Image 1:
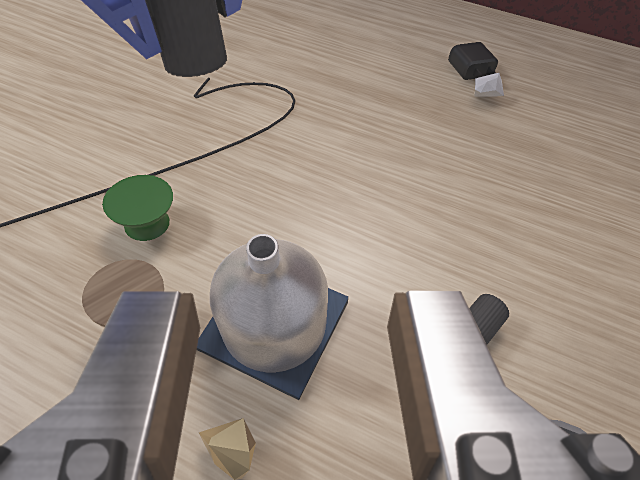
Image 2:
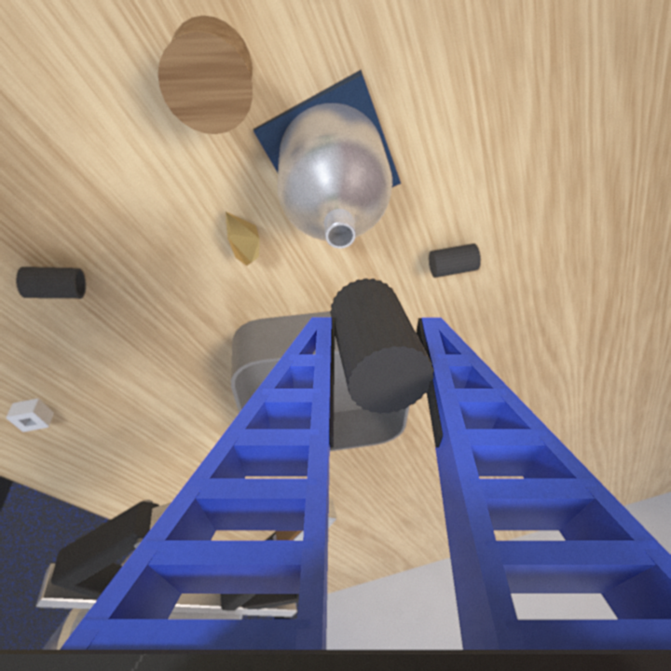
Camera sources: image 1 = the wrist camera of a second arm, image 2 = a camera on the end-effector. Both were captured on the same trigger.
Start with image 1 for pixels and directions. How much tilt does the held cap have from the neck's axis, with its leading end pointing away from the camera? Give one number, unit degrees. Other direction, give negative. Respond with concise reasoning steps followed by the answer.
If it were straight, the held cap would be seen about 54° from end-on
It's seen about 67° from end-on
Its rear end leans 67 - 54 = 13° away from the camera, so its leading end points towards the camera
=> -13

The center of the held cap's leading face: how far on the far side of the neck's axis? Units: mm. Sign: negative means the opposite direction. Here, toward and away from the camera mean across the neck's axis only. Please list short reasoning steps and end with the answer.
Image 1: leading end at (196, 62), neck at (262, 246)
Image 2: leading end at (364, 309), neck at (340, 236)
Let g be the gap along the axis, d the offset away from image 1's camera, and s the offset to the right in image 1
s ≈ -9.5 mm
In image 1 it looks 56.1 mm out along the axis: 0.54 g + 0.84 d + 0.04 s = 56.1
In image 2 it looks 19.3 mm out along the axis: 0.56 g - 0.7 d + 0.45 s = 19.3
Solving: g = 69.9 mm, d = 22.3 mm
=> +22.3

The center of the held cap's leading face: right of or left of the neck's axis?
left

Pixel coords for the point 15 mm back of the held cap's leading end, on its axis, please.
(182, 8)

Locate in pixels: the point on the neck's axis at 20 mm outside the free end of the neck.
(257, 217)

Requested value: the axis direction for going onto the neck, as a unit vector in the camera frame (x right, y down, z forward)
[-0.02, 0.54, 0.84]

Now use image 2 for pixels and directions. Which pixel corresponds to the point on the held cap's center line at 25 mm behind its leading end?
(386, 368)

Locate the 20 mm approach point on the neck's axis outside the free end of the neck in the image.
(344, 265)

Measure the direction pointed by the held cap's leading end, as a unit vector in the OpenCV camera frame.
[-0.15, -0.57, 0.81]

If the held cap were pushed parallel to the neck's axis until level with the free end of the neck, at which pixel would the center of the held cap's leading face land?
(344, 180)

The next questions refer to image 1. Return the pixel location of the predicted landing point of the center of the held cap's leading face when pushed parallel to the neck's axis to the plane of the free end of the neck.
(229, 207)

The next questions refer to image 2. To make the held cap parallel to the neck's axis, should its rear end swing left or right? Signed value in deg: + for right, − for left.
-6

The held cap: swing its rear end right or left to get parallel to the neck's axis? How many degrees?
left, 6°
